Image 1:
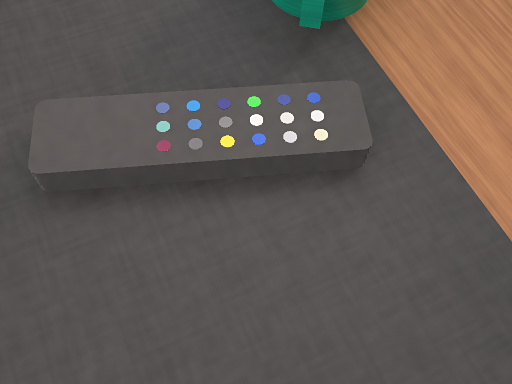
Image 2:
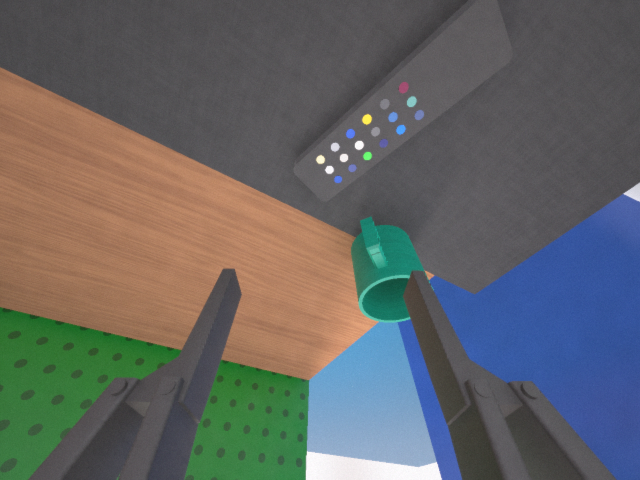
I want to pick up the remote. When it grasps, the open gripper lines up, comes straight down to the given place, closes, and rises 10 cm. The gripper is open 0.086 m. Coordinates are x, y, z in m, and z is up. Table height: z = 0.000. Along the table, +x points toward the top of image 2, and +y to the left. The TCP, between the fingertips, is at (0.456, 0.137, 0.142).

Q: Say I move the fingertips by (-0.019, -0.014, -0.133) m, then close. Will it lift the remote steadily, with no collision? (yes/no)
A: no

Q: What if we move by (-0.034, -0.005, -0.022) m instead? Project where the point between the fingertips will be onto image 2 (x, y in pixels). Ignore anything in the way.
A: (329, 293)

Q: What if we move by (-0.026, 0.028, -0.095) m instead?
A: (290, 221)

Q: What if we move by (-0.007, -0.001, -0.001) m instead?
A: (325, 291)

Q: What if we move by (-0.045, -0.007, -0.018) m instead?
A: (332, 307)
